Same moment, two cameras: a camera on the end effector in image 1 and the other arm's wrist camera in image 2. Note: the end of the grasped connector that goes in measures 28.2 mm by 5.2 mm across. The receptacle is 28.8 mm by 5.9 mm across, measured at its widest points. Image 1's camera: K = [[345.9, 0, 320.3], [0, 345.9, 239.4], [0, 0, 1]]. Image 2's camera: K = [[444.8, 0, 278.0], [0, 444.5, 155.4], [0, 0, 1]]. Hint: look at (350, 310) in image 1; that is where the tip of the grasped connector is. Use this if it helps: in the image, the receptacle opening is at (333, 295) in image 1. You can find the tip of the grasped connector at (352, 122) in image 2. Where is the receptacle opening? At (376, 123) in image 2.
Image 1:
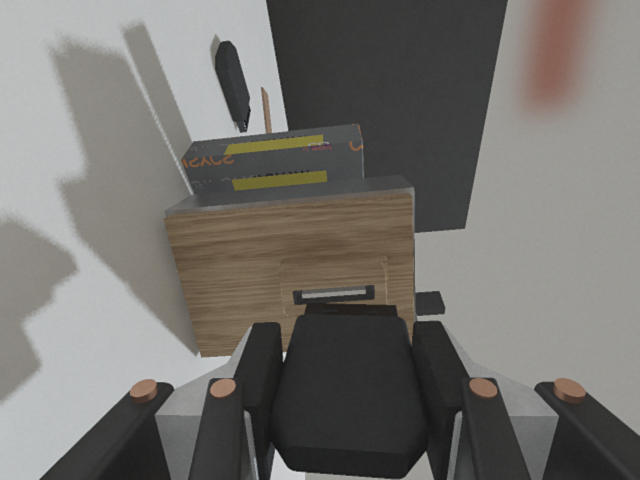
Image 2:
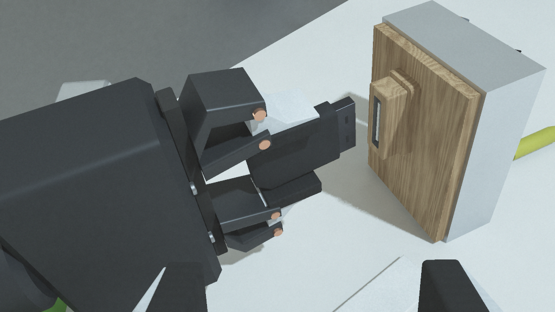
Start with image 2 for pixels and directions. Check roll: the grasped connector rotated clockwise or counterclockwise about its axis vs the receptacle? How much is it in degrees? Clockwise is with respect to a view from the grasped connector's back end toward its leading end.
4° clockwise

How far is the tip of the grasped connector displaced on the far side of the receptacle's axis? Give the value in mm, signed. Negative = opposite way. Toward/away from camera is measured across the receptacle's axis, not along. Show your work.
Image 2: leading end at (352, 122), receptacle at (376, 123)
Image 1: leading end at (350, 310), receptacle at (333, 295)
Let g be the gap along the axis, d the offset away from image 2's camera, and s the offset downward in image 2
s ≈ -4.4 mm
In image 2 it looks 9.3 mm out along the axis: 0.91 g + 0.43 d = 9.3
In image 1 it looks 5.5 mm across the axis (right is positive): -0.78 d - 0.63 s = 5.5
Solving: g = 11.9 mm, d = -3.5 mm
So: -3.5

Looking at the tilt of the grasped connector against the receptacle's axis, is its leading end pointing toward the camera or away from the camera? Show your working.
If it were straight, the grasped connector would be seen about 67° from end-on
It's seen about 70° from end-on
Its back end leans 70 - 67 = 3° away from the camera, so its leading end points toward the camera
So: toward

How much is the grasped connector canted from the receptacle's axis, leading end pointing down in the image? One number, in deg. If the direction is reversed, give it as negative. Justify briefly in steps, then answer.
Leading end at (352, 122)
50 mm back along its center line: (250, 167)
If it were straight, that would be at (249, 162)
The difference has a component of 5.8 px down in the image
At about 2.35 px/mm, that's 5.8 / 2.35 = 2.5 mm
Its back end leans asin(2.5 / 50) = 3° that way, so its leading end points up in the image
So: -3
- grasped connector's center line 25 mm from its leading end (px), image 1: (348, 365)
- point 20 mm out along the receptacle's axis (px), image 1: (333, 328)
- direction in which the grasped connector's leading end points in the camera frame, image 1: [0.10, -0.36, 0.93]
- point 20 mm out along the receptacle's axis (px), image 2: (337, 138)
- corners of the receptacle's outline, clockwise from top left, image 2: (373, 94), (381, 101), (378, 149), (371, 142)
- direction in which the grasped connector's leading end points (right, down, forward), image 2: [0.90, -0.41, 0.17]
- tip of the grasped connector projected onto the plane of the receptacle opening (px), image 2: (375, 113)
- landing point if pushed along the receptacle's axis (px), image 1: (349, 292)

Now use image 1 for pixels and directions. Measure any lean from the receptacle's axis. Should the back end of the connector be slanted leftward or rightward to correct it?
It should be slanted rightward.
